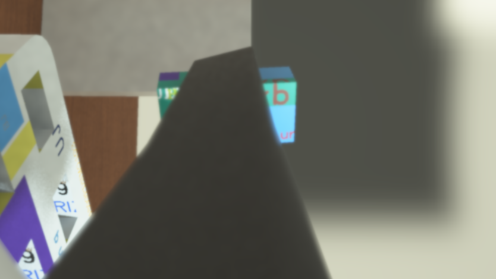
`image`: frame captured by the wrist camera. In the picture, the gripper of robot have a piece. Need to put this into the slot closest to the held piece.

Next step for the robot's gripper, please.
Tilt the piece's rear end 3.5° toward the bottom of the picture and 4.2° nearer to the camera, pivoting on its tip. Twist it 3.6° anticlockwise, as seen from its rear end. Then slide it straight in.
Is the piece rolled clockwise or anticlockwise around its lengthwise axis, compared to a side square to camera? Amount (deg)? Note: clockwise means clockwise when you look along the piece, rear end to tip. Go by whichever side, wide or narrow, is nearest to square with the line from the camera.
Anticlockwise, 26.9°
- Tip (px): (161, 111)
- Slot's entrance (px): (39, 111)
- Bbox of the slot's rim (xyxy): [20, 69, 54, 153]
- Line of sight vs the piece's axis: 84.2°
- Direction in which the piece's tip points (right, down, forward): [-0.99, 0.06, -0.11]
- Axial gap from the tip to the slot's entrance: 32.9 mm
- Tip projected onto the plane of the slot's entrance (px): (39, 110)
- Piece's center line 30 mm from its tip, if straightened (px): (271, 111)
